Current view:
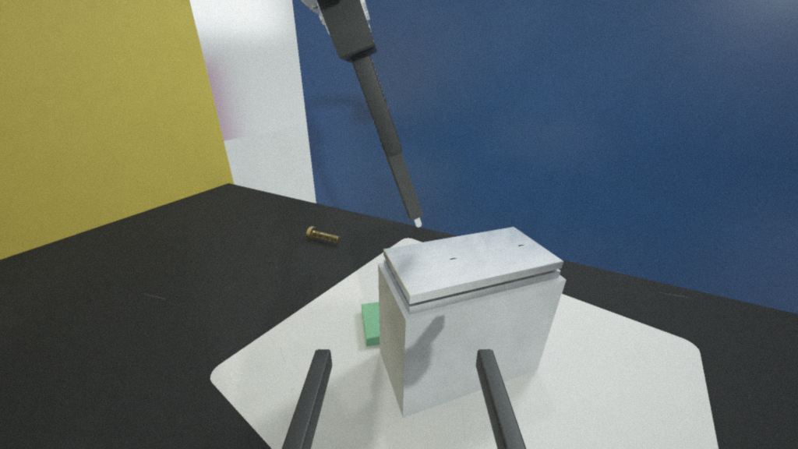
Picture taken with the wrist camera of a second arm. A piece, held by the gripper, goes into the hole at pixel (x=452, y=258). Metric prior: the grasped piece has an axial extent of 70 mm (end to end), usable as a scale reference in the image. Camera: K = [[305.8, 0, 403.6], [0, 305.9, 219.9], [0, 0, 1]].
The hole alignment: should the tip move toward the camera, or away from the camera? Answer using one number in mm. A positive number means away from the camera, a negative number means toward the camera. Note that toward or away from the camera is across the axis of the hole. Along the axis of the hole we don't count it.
-20.2
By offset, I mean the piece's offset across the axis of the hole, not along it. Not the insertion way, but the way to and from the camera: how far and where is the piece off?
20.2 mm too far from the camera
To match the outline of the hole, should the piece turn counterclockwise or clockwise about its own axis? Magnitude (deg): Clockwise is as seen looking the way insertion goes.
Unclear from this view: somewhere between 47 deg clockwise and 21 deg counterclockwise. I'd look again from closer, or from another side.
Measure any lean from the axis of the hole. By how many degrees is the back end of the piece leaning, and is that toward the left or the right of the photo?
20°, toward the left.
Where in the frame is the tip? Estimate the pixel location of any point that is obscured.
(419, 226)
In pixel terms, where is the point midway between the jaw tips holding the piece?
(394, 151)
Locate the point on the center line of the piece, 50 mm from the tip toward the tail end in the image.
(397, 164)
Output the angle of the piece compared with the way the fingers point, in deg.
0 deg
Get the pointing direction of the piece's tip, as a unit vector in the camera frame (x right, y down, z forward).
[0.32, 0.85, 0.41]
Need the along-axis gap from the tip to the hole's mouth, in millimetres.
12.5 mm
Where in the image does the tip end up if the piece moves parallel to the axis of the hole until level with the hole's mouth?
(418, 241)
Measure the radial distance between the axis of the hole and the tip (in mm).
32.6 mm
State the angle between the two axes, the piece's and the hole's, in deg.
20 deg
